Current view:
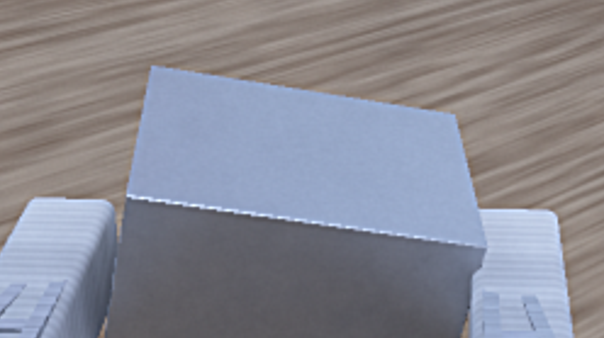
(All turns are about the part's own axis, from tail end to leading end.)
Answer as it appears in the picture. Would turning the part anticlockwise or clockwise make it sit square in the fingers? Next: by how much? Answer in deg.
Anticlockwise, 12 degrees

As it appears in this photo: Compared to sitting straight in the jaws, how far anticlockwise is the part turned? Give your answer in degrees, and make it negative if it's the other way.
-12

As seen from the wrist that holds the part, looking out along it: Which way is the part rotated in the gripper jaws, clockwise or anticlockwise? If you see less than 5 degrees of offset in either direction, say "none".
Clockwise
